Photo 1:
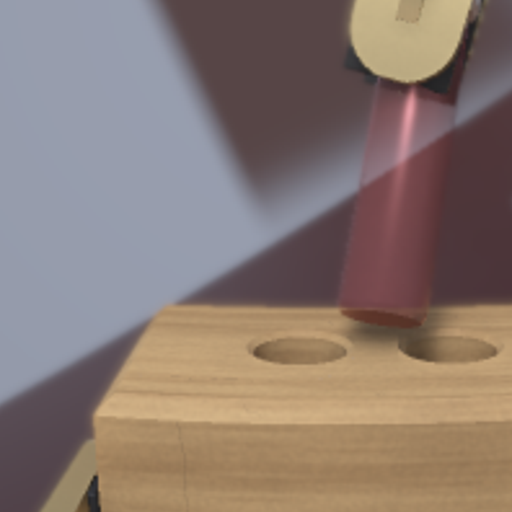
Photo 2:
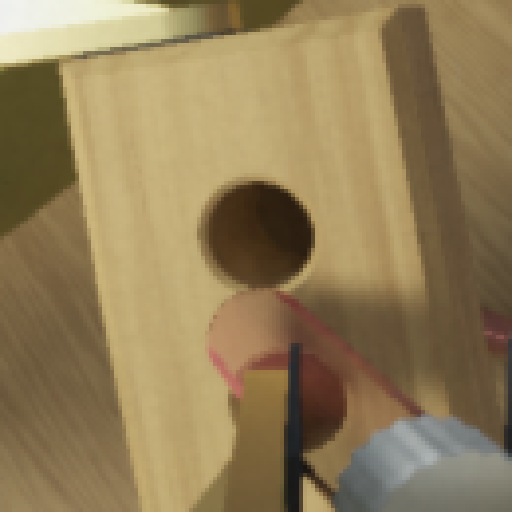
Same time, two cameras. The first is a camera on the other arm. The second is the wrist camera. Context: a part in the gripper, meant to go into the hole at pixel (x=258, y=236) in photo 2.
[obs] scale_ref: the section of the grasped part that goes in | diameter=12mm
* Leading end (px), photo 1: (380, 318)
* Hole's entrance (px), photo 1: (299, 346)
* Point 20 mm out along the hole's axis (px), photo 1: (298, 203)
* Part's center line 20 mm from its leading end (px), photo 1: (403, 179)
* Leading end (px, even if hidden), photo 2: (257, 335)
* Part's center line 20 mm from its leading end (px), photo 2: (313, 393)
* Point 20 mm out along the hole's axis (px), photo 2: (211, 264)
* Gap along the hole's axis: 4 mm
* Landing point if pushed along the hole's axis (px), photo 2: (266, 328)
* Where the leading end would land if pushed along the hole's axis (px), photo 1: (380, 349)
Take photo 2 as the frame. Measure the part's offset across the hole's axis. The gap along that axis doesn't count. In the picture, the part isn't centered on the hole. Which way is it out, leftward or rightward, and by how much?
Rightward, 1 mm
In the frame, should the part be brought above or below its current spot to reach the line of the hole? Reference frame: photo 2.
Above
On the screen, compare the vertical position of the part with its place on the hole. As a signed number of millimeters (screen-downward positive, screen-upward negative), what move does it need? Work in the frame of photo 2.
-11 mm
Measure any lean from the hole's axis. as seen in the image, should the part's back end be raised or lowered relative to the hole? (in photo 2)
it should be raised.
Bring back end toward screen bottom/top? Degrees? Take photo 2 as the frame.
Toward screen top, 5°
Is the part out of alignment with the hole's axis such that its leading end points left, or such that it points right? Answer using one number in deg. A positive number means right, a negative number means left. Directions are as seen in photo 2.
-29
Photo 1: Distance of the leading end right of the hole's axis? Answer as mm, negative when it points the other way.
11
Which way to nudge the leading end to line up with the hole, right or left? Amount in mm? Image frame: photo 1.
11 mm left
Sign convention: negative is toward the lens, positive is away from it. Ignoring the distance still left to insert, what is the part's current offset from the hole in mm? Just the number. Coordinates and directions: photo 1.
-1
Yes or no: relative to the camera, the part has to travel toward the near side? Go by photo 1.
No
